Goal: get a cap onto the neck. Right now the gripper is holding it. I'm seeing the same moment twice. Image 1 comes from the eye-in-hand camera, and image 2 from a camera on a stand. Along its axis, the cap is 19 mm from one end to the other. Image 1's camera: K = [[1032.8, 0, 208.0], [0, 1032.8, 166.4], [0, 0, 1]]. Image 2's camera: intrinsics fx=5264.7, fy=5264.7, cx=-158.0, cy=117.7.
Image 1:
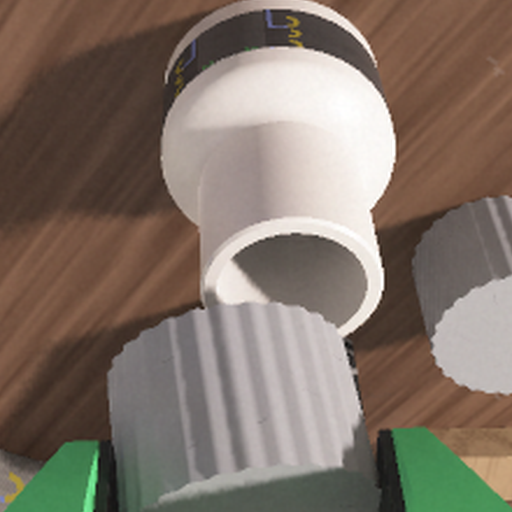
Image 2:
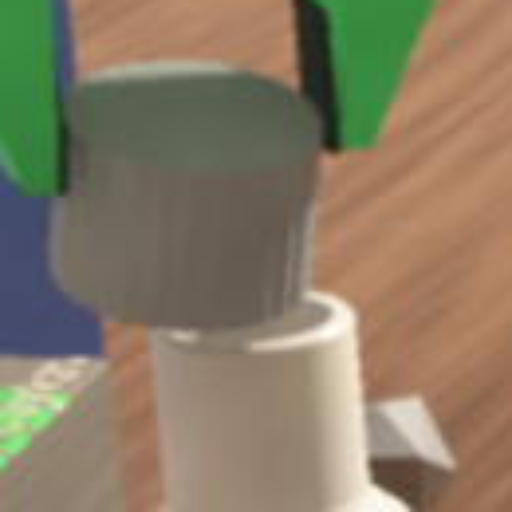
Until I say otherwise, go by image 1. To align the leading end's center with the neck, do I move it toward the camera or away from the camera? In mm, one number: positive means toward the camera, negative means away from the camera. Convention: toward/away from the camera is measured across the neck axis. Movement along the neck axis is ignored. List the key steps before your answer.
Image 1: leading end at (226, 368), neck at (292, 289)
Image 2: leading end at (179, 272), neck at (250, 319)
Let g be the gap along the axis, d the offset away from image 1's camera, and s the offset to the right in image 1
s ≈ -8.4 mm
In image 1 it looks 8.4 mm out along the axis: 0.7 g + 0.71 d + 0.03 s = 8.4
In image 2 it looks 5.7 mm out along the axis: 0.96 g - 0.28 d + 0.07 s = 5.7
Solving: g = 7.8 mm, d = 4.4 mm
Final answer: 4.4
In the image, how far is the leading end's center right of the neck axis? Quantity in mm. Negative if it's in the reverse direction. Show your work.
Leading end at (226, 368), neck at (292, 289)
Gap along the axis ≈ 7.8 mm
Pushed straight on, it lands at (225, 320)
Its miss has a component of 68.9 px left
Scale that way ≈ 8.21 px/mm
Offset = 68.9 / 8.21 = 8.4 mm
Final answer: -8.4
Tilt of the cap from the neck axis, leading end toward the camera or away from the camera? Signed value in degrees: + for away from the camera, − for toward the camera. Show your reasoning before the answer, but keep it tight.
If it were straight, the cap would be seen about 49° from end-on
It's seen about 61° from end-on
Its back end leans 61 - 49 = 12° away from the camera, so its leading end points toward the camera
Final answer: -12
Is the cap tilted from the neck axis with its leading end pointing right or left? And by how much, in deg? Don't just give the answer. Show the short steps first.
Leading end at (226, 368)
10 mm back along its center line: (240, 447)
If it were straight, that would be at (228, 437)
The difference has a component of 10.6 px right
At about 9.05 px/mm, that's 10.6 / 9.05 = 1.2 mm
Its back end leans asin(1.2 / 10) = 7° that way, so its leading end points left
Final answer: Left, 7 degrees
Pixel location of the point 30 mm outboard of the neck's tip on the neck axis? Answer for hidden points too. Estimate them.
(314, 506)
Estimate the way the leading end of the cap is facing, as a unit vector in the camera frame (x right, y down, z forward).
[-0.14, -0.75, 0.64]
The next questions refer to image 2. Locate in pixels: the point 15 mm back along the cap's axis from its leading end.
(189, 146)
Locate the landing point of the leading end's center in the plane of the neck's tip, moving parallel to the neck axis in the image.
(185, 342)
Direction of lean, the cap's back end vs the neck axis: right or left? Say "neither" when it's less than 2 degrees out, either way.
Right
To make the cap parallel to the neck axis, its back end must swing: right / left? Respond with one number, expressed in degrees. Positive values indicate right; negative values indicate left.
-9
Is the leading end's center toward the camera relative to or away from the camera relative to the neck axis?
Toward
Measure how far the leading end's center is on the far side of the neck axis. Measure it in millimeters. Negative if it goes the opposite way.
-6.2
